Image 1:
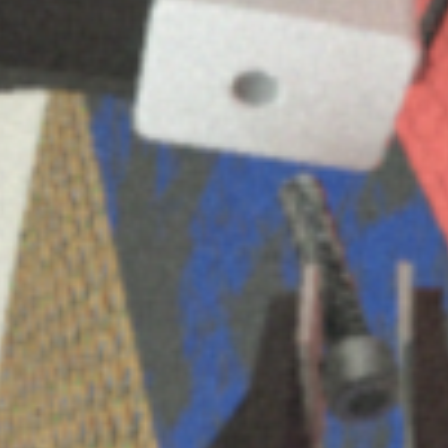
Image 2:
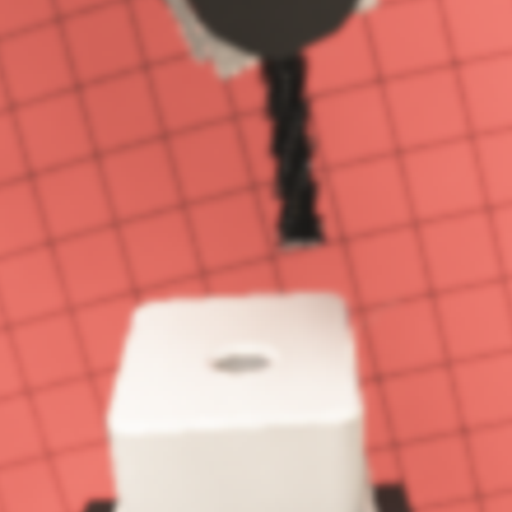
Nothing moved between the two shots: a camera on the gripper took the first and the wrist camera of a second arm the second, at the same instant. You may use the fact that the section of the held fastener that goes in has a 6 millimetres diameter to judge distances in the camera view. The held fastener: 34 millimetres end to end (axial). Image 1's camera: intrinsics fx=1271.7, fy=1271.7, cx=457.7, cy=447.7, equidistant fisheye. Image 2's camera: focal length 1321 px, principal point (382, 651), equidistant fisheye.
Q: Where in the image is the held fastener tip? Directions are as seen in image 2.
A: (301, 245)
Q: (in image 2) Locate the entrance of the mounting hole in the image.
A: (241, 358)
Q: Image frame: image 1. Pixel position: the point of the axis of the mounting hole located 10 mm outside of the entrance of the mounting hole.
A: (250, 146)
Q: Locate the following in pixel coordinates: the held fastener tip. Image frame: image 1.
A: (300, 190)
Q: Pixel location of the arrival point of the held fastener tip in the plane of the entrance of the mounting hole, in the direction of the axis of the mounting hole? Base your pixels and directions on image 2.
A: (305, 328)
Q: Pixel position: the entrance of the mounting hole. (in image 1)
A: (255, 92)
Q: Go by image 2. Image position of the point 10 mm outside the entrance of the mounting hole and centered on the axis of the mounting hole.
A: (235, 269)
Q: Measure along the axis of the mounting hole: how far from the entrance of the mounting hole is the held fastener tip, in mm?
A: 9.7 mm
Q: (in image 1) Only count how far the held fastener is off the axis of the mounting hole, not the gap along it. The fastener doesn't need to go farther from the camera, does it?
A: No, it doesn't.
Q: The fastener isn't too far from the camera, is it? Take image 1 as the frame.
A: Yes, it is.
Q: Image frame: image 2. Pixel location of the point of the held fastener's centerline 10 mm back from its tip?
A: (292, 153)
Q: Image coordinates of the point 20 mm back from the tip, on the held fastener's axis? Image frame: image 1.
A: (337, 307)
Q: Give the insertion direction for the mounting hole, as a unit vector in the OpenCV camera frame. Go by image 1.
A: [-0.05, -0.85, 0.52]
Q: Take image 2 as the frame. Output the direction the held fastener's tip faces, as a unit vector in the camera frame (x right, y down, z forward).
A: [0.09, 0.92, 0.37]
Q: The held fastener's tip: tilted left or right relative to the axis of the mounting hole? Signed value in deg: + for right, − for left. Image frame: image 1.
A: -15
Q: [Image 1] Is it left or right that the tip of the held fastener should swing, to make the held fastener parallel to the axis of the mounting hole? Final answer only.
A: Right
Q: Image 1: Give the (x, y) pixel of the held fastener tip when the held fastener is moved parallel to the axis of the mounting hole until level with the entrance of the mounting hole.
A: (302, 137)
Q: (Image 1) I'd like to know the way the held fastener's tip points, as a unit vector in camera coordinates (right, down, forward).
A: [-0.30, -0.82, 0.49]
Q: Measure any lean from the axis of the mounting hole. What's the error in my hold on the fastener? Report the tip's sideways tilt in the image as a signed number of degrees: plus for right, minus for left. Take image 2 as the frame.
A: 3°
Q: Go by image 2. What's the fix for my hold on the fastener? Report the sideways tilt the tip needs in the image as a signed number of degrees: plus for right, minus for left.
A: -3°
